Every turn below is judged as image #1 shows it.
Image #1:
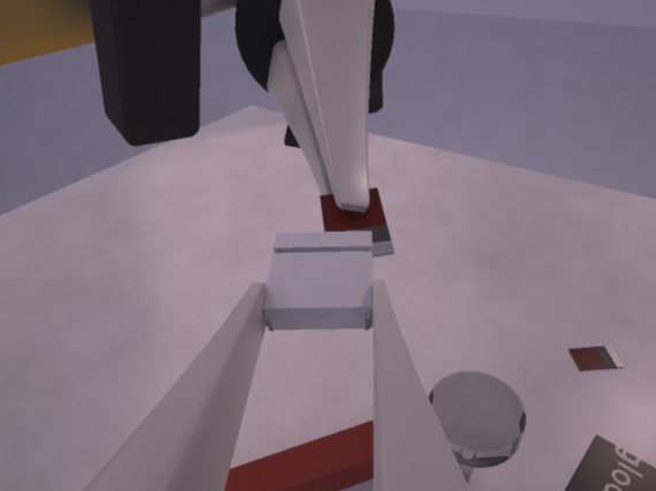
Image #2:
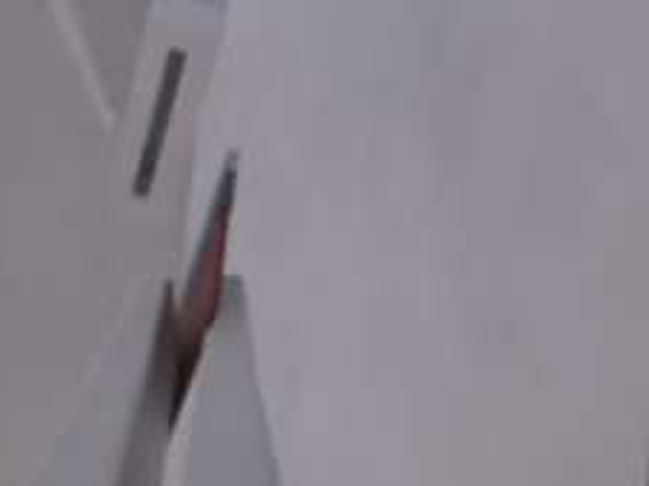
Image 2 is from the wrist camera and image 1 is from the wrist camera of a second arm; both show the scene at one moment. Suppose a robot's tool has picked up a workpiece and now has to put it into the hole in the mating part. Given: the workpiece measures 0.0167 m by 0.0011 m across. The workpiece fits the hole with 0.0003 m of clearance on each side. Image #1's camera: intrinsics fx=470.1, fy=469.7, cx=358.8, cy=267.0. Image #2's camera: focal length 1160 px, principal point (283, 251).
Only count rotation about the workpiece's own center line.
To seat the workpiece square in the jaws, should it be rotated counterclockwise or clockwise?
Clockwise
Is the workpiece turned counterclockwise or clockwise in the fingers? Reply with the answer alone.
Counterclockwise
